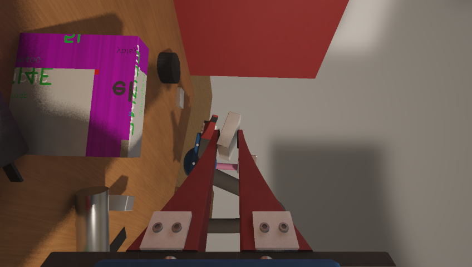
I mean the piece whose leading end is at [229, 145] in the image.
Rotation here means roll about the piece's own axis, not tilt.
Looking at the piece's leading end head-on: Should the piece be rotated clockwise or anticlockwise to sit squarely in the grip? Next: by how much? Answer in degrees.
clockwise, 19°
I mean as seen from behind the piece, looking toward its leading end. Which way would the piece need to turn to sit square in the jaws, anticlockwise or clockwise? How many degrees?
anticlockwise, 19°
